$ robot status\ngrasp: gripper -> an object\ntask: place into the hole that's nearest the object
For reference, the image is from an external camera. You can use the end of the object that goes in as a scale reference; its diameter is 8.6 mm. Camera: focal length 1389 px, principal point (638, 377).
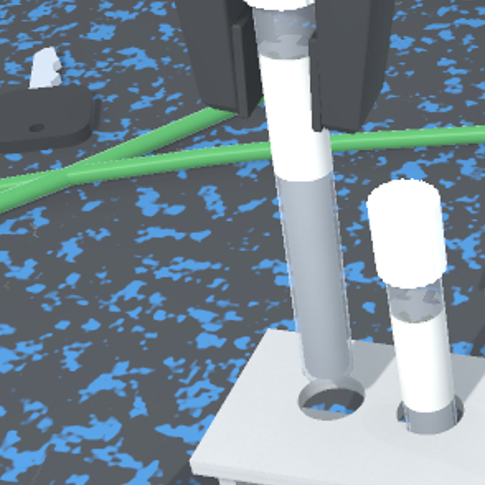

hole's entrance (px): (331, 397)
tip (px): (328, 371)
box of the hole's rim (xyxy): [297, 374, 365, 420]
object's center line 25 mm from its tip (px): (312, 244)
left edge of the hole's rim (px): (298, 403)
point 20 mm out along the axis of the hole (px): (314, 307)
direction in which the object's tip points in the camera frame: [-0.04, 0.79, 0.61]
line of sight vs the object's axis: 53°
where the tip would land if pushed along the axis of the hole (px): (333, 400)
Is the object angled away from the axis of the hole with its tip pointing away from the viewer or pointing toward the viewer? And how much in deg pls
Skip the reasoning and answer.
4° toward
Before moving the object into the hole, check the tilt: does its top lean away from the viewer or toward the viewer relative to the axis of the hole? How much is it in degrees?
4° away
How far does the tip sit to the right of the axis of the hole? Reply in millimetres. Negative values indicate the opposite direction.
0.3
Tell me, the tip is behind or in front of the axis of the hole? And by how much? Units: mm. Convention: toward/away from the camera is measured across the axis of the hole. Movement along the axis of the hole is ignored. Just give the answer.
0.9 mm in front
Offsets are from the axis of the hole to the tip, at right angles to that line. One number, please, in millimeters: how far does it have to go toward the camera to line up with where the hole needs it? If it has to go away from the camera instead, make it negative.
-0.9 mm
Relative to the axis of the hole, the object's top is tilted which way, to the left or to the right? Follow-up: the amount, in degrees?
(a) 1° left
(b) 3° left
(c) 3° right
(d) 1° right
c
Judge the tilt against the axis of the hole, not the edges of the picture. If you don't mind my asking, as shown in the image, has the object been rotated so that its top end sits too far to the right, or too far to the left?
Its top end sits 3° too far to the right.
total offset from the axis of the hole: 0.9 mm
